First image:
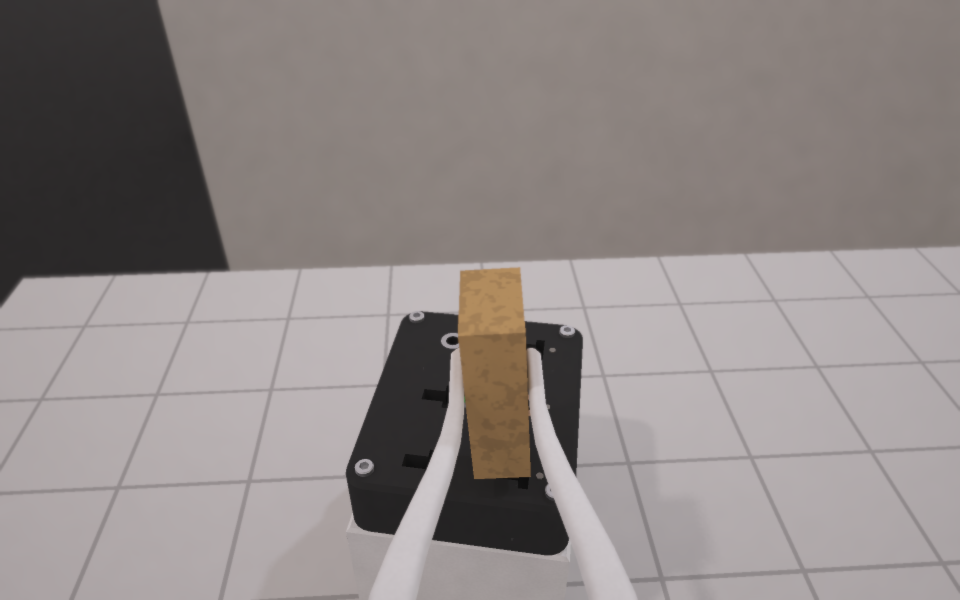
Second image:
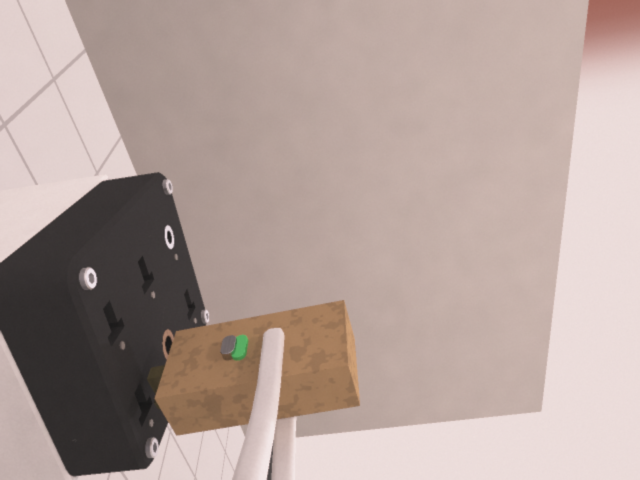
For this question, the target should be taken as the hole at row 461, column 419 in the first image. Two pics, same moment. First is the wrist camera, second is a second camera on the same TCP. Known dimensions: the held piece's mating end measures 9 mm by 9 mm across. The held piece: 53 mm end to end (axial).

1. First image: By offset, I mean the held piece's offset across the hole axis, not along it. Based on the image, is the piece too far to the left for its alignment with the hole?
No
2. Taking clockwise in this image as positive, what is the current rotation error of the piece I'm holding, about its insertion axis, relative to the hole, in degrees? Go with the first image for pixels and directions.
-9°
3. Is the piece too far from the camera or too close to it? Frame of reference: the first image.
Too close to the camera, by 2 mm.
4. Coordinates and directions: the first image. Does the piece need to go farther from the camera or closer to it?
Farther from the camera, by 2 mm.
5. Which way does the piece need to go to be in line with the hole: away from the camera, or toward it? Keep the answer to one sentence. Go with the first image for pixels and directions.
It needs to go away from the camera.
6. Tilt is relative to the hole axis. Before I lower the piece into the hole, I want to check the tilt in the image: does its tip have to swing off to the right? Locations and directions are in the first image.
No
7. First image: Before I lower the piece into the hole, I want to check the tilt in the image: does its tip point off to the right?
Yes
